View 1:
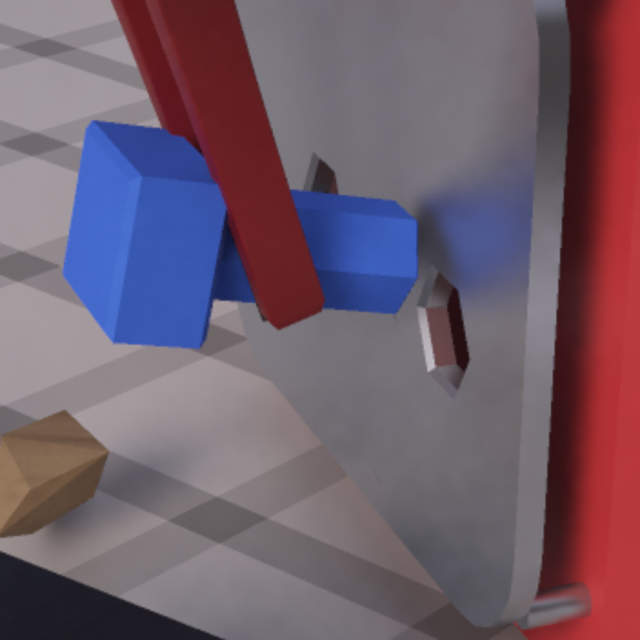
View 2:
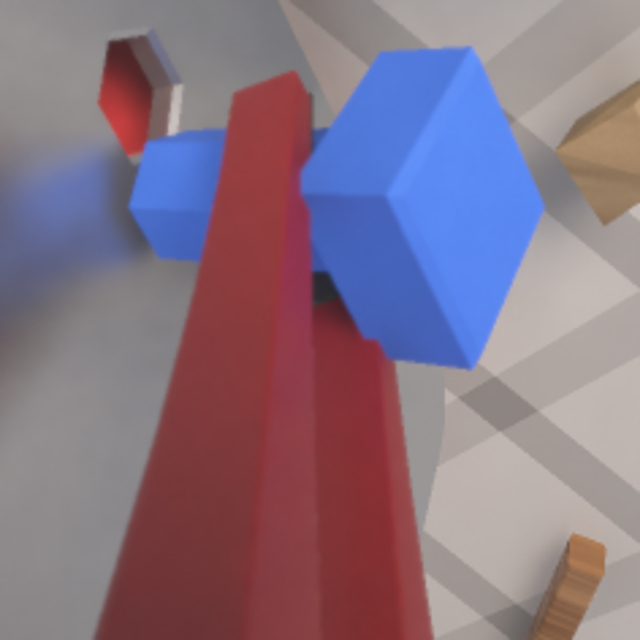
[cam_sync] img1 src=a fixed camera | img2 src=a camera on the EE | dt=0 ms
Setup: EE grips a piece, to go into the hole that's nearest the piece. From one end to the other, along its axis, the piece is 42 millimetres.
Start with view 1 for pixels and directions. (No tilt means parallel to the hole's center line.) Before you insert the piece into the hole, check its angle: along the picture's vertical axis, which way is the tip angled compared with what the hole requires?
Down
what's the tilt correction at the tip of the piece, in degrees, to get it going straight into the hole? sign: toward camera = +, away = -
+4.8°
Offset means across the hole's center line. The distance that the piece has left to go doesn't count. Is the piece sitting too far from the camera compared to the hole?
Yes
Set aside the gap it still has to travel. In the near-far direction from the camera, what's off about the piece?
It's too far from the camera.
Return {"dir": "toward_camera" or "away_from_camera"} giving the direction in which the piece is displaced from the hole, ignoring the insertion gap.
{"dir": "away_from_camera"}
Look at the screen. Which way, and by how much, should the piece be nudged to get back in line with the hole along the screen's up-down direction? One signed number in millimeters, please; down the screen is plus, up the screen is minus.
+10.7 mm
